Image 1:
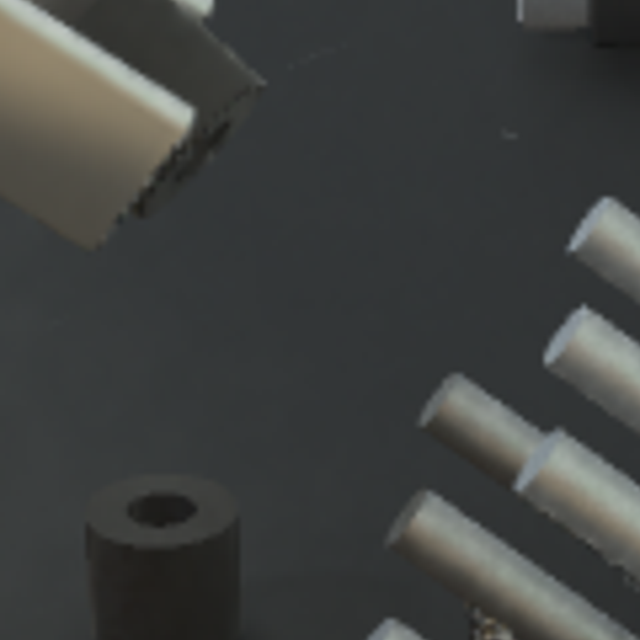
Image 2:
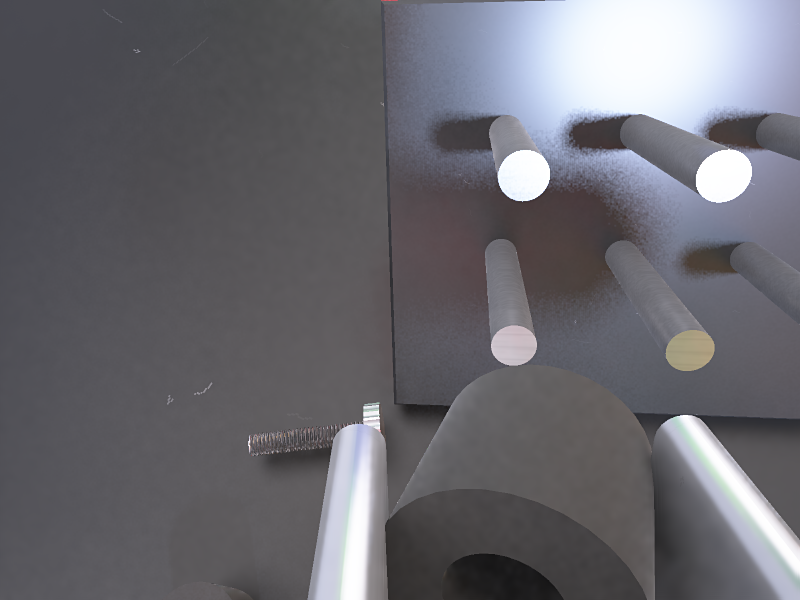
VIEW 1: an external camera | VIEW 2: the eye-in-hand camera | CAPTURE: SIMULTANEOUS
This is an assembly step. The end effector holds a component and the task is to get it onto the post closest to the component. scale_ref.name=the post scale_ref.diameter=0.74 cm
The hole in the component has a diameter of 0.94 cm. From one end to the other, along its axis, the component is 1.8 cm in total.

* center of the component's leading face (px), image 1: (202,152)
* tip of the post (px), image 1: (438,399)
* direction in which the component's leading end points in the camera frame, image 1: [0.73, 0.68, -0.07]
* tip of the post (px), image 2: (513,345)
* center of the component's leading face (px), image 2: (542,454)
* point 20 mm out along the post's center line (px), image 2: (524,416)
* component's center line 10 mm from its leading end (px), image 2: (523,525)
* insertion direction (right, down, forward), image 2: [0.09, -0.39, 0.91]
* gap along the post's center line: 37.9 mm
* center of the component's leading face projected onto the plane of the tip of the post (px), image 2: (515,302)
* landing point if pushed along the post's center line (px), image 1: (479,351)
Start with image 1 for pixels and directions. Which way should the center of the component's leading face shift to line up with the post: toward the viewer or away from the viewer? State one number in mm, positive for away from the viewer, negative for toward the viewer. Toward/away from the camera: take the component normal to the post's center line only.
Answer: +3.2
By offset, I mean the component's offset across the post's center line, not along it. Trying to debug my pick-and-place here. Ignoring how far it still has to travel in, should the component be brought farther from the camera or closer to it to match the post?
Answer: Farther
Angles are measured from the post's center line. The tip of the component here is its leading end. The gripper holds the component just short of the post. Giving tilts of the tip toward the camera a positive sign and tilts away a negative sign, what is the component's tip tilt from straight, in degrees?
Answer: +13.7°
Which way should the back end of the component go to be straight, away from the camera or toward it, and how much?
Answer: Toward the camera, 13.7 degrees.
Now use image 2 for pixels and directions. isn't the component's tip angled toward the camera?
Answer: no
